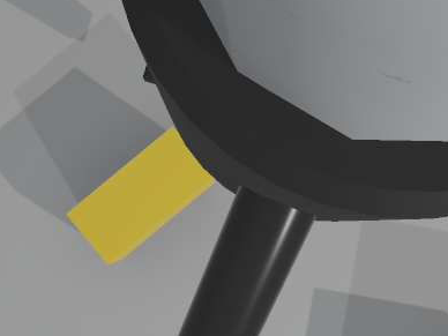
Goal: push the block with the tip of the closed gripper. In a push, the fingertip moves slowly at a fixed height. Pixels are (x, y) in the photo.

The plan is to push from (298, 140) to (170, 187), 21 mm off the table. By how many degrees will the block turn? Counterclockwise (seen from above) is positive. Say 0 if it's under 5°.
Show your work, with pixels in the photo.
In the photo, it goes mostly left.
The center of mass is at (145, 197).
The push's line passes through the center of mass.
Pushing left, through the center of mass, slides it with almost no turn.
Answer: 0
